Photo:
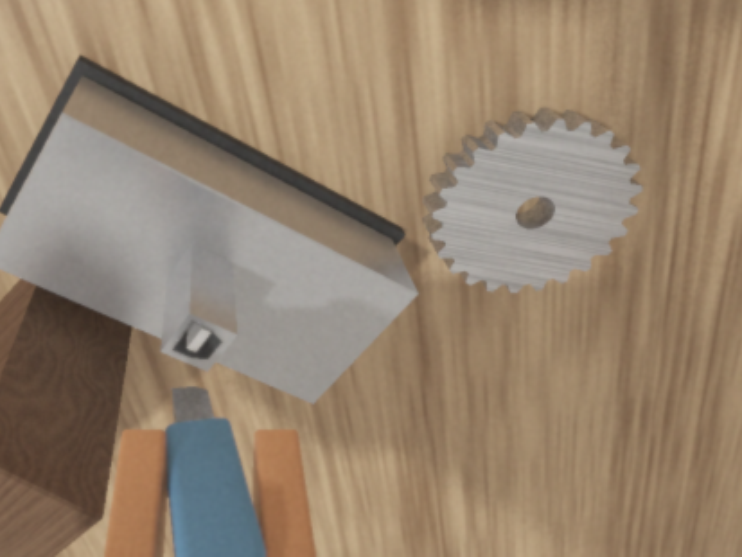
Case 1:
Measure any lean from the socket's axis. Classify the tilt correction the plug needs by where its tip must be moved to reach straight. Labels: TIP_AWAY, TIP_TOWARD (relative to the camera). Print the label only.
TIP_TOWARD
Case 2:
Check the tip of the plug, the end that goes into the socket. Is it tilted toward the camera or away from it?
Away from it
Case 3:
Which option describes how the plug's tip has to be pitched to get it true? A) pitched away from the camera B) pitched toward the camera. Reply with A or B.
B
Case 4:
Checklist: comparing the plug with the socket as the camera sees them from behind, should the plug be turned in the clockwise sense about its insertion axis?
Yes
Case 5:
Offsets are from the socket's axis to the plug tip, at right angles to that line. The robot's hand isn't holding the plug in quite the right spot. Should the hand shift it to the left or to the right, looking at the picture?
It should shift it to the right.
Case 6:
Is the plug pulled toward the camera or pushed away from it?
pushed
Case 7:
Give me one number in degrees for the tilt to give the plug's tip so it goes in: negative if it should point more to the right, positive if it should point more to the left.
-8°
